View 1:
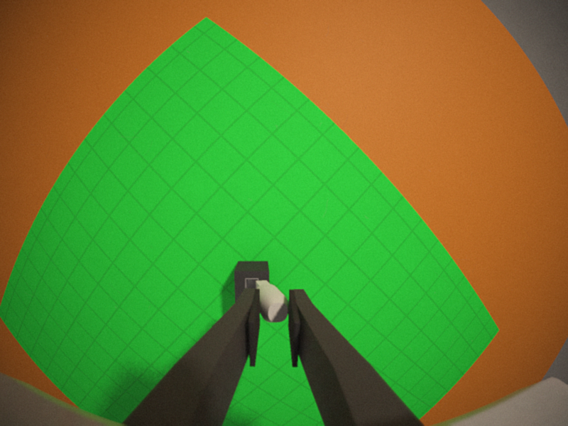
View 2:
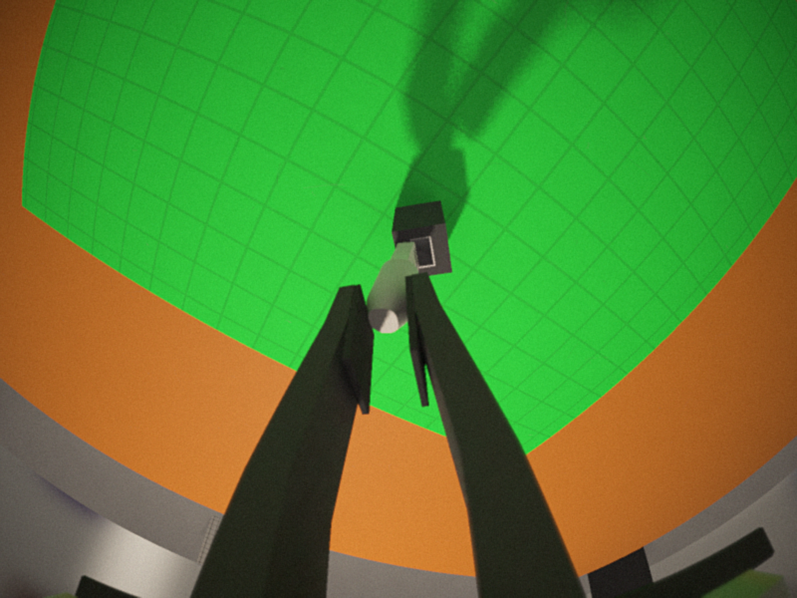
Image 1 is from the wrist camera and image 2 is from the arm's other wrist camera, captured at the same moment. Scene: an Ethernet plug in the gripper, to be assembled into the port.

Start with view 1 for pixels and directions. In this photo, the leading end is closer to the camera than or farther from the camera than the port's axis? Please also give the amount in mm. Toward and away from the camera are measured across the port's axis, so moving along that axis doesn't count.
Farther, 0.1 mm
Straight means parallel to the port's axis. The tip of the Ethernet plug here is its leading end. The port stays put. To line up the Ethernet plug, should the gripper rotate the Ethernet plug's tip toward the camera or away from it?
Rotate the tip 3° toward the camera.
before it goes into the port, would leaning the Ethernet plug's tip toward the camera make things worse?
no
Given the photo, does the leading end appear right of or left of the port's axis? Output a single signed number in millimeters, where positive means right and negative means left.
+5.6
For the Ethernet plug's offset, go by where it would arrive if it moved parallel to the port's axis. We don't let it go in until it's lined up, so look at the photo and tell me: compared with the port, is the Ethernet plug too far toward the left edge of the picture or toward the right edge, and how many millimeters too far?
Toward the right edge, 5.6 mm
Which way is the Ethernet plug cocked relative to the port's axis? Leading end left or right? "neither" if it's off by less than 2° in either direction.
Left
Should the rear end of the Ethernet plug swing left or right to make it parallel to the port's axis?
Left
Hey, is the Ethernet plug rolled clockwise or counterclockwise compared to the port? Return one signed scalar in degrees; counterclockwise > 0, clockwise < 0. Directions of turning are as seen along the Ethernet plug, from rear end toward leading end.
-1
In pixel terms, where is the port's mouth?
(251, 288)
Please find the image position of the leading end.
(261, 289)
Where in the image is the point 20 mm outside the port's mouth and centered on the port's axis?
(250, 299)
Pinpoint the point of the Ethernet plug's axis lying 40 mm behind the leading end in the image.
(277, 312)
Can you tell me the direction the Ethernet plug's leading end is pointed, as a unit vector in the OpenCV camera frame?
[-0.27, 0.00, 0.96]
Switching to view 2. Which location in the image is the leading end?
(408, 255)
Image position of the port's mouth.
(422, 252)
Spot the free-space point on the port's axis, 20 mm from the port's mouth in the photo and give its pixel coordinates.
(423, 277)
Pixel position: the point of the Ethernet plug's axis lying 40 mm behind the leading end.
(383, 319)
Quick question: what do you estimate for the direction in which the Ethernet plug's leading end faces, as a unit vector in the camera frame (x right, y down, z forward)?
[0.22, -0.60, 0.77]
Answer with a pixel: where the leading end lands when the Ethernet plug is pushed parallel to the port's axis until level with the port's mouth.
(408, 253)
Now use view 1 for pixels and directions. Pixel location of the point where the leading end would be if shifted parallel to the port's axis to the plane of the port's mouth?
(261, 289)
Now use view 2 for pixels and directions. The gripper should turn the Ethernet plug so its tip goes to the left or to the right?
So the tip goes to the left.
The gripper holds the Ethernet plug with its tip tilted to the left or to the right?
The tip is tilted to the right.
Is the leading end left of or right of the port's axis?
Left
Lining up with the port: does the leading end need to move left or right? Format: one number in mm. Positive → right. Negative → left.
+5.6
